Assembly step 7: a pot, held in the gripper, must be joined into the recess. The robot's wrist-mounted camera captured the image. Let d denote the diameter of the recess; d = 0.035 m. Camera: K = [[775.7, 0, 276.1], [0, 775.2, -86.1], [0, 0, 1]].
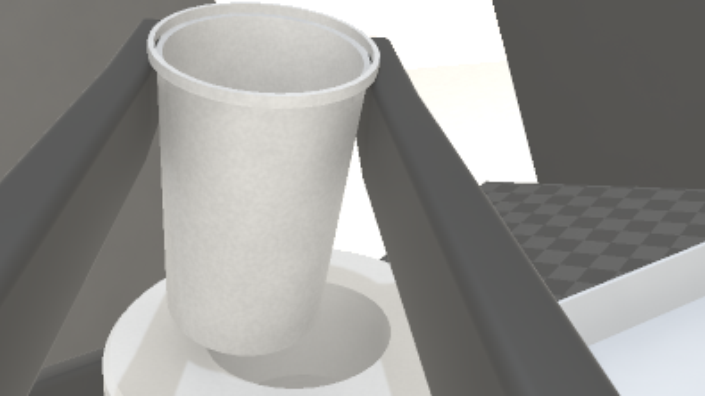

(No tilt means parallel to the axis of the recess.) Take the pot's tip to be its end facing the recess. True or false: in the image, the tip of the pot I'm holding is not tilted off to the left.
False

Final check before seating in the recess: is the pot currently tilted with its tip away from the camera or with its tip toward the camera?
It is tilted with its tip 11° away from the camera.

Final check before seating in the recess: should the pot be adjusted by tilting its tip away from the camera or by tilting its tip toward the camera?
It should be adjusted by tilting its tip 11° toward the camera.

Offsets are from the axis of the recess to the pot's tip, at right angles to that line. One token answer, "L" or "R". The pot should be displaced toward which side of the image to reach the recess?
R

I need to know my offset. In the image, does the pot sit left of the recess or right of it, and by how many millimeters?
Left of it, 9.8 mm
